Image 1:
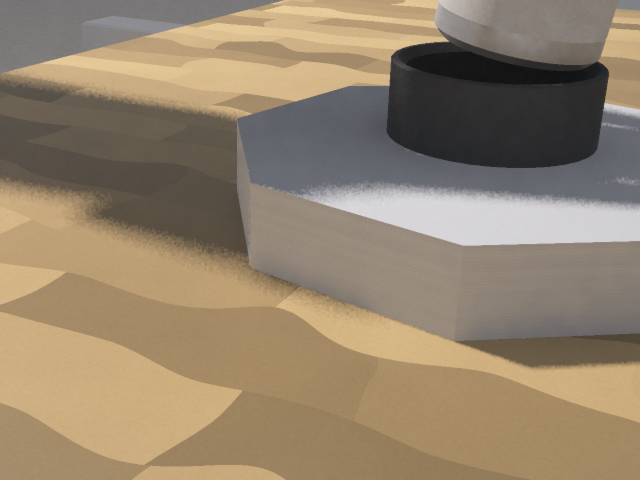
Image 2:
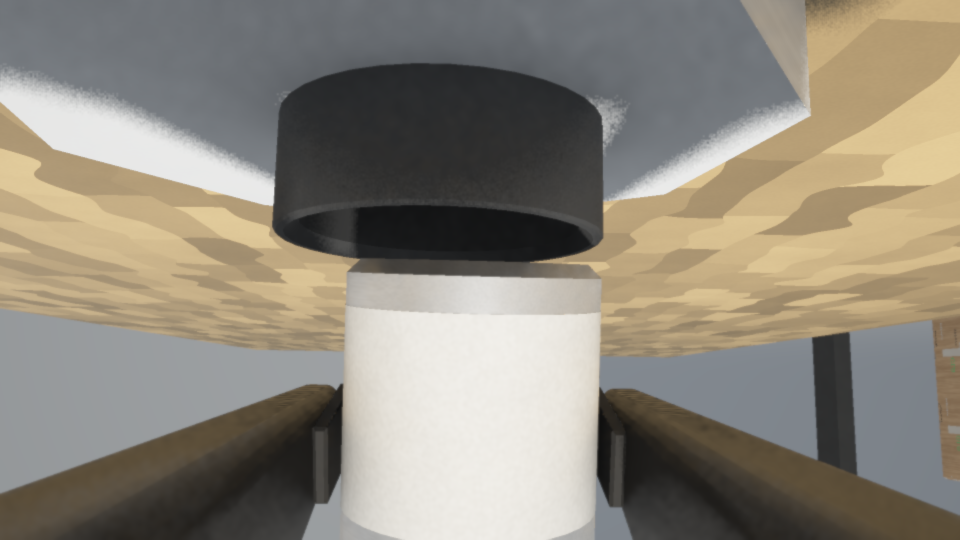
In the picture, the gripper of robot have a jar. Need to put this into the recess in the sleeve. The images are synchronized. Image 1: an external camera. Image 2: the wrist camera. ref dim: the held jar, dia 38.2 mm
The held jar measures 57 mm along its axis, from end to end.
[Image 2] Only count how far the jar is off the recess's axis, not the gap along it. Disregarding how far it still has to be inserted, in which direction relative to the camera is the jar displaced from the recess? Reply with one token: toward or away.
away

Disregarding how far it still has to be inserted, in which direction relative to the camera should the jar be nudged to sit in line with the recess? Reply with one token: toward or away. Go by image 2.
toward

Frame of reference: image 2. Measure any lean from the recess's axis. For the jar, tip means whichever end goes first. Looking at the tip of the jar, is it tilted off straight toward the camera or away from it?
Toward

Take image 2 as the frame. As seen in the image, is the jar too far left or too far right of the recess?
Too far right

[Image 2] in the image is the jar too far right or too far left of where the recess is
too far right

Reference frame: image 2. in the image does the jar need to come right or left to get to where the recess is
left
